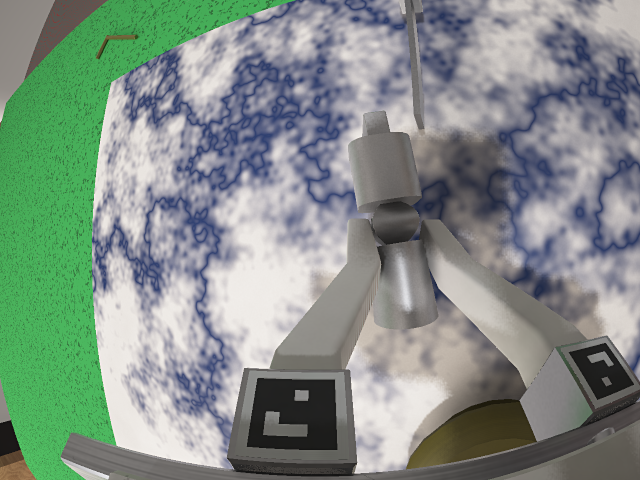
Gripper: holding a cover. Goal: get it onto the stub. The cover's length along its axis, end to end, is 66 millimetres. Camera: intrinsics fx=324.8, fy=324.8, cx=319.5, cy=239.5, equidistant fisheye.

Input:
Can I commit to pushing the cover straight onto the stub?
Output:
No. Tilt the cover's back end 11 degrees left, pivoting on its leading end. Roll it 17 degrees counterclockwise, as seen from its back end. Move the cover 16.8 mm right and 9.6 mm to the far side. Then guide it straight on.
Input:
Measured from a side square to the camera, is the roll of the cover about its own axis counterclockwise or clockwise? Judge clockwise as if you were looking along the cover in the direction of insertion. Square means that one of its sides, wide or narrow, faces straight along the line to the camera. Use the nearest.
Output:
clockwise
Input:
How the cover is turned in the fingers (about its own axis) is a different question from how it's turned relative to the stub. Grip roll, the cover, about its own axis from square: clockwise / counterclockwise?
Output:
counterclockwise
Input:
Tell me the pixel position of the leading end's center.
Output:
(372, 124)
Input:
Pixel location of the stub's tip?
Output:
(419, 122)
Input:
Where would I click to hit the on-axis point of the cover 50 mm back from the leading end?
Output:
(398, 269)
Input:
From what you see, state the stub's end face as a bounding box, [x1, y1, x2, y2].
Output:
[413, 113, 424, 129]
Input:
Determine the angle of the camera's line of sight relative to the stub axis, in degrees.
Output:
69 degrees
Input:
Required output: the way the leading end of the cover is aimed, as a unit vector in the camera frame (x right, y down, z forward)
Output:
[-0.15, -0.99, 0.07]
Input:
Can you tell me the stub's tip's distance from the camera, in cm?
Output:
12.5 cm
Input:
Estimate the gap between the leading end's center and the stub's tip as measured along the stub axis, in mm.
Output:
4.5 mm
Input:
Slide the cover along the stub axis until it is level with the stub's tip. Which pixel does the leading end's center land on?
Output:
(372, 112)
